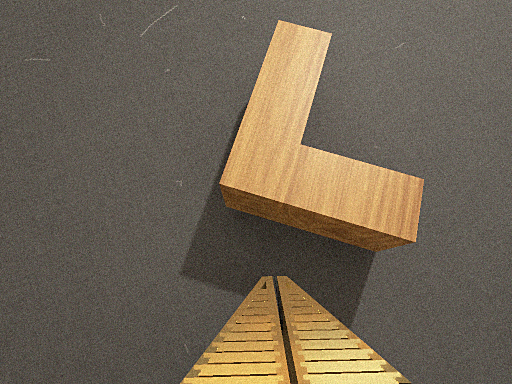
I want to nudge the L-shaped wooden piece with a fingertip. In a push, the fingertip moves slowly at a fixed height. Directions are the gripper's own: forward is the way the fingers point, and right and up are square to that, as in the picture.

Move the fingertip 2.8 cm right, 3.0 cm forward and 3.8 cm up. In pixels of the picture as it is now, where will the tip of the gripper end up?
(332, 169)

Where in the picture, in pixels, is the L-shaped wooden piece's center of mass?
(299, 151)

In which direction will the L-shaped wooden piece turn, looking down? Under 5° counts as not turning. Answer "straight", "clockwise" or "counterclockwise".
counterclockwise

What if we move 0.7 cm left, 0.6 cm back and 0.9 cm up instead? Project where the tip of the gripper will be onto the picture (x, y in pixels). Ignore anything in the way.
(257, 274)

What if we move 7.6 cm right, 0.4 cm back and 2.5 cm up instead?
(485, 230)

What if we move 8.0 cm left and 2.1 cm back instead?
(34, 330)

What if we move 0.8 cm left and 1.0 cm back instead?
(255, 302)

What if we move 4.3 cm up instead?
(277, 180)

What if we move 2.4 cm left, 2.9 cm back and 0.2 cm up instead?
(205, 342)
